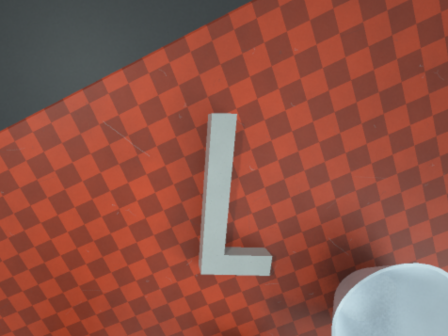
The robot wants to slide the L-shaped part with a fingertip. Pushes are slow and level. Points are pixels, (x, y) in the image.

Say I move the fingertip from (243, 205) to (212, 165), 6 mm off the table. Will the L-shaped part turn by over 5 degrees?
Yes.

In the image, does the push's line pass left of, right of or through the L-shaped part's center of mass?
Right of it

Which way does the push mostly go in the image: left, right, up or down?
up
